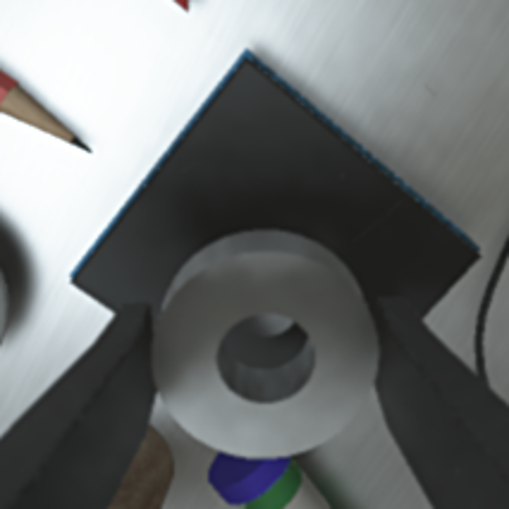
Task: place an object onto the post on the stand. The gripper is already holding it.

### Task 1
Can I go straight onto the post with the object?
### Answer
Yes. It's lined up and straight, so guide it straight on.
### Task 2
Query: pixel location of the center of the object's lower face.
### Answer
[264, 328]
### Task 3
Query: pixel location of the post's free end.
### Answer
[264, 306]
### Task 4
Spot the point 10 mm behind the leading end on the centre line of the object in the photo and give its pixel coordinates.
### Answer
[265, 347]
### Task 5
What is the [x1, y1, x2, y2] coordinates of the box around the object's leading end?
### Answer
[160, 230, 366, 419]
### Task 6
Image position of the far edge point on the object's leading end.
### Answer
[266, 419]
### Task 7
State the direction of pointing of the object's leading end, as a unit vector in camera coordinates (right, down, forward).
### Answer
[-0.07, -0.30, 0.95]
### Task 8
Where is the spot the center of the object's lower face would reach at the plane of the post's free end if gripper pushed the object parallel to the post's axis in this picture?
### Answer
[264, 311]
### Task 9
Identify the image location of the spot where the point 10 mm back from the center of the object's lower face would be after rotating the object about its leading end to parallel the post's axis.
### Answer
[265, 348]
